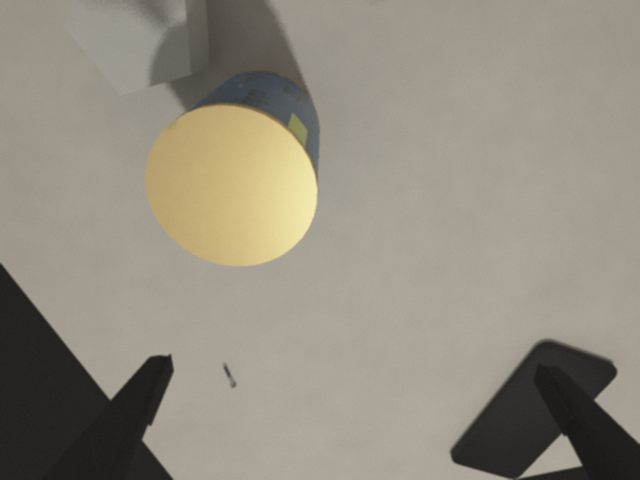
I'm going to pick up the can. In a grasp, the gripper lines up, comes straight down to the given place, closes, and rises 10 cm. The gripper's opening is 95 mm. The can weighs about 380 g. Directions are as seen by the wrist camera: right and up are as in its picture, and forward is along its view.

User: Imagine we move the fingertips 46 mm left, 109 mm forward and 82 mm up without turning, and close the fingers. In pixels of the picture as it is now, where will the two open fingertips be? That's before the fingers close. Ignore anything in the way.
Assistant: [152, 141] and [339, 146]

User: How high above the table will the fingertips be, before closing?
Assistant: 67 mm

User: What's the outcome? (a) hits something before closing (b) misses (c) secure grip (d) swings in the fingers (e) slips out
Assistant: c
